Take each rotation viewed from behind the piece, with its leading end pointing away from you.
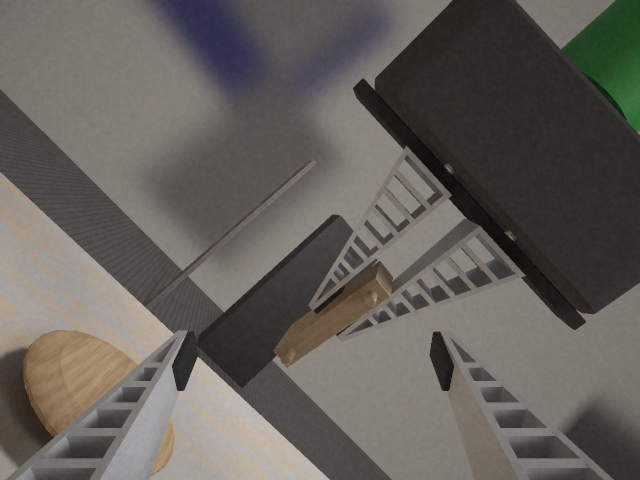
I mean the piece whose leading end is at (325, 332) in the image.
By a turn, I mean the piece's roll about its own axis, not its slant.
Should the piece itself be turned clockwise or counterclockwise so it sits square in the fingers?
clockwise
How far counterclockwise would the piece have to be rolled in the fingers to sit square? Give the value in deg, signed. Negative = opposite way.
-4.2
